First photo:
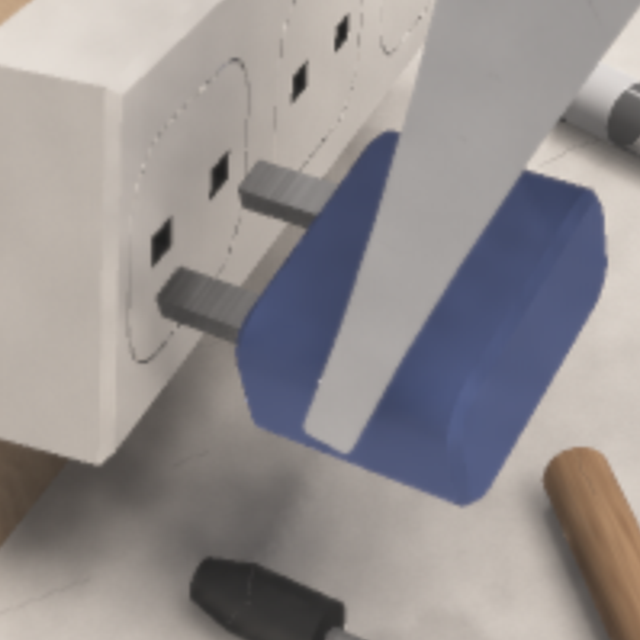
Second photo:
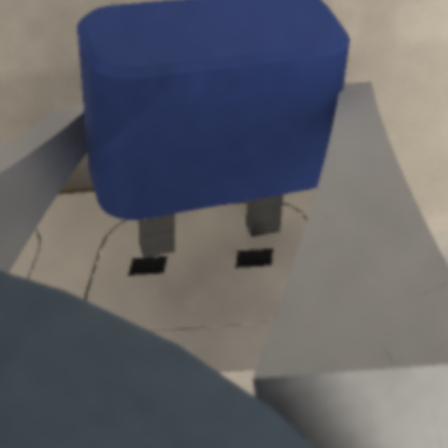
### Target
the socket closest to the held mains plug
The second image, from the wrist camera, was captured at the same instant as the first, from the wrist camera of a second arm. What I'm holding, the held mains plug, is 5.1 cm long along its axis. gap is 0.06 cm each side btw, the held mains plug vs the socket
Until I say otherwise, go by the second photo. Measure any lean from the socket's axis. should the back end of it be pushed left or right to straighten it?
left
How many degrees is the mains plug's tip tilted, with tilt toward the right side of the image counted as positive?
-11°
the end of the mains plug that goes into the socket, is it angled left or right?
left
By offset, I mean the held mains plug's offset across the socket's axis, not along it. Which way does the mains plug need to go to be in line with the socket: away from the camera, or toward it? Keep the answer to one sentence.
It needs to go toward the camera.
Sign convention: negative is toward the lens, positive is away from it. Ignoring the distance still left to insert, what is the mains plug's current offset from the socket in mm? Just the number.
1.6
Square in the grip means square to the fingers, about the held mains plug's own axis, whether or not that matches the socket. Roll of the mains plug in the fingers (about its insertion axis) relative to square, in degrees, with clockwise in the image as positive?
-22°
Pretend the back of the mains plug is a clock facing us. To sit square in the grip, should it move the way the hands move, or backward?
It should move the way the hands move, 22°.
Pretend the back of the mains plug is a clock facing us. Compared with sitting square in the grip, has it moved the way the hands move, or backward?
It has moved backward, 22°.
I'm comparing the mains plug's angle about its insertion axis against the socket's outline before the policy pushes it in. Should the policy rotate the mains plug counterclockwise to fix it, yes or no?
No.
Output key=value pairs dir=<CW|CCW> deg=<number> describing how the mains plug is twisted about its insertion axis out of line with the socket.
dir=CCW deg=22
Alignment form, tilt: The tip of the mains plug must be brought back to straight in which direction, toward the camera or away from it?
The tip must be brought back 4° toward the camera.
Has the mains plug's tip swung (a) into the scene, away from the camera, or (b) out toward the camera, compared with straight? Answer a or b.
a
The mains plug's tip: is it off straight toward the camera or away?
Away, by 4°.
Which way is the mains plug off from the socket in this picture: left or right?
right
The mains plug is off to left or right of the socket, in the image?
Right
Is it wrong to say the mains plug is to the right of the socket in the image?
No
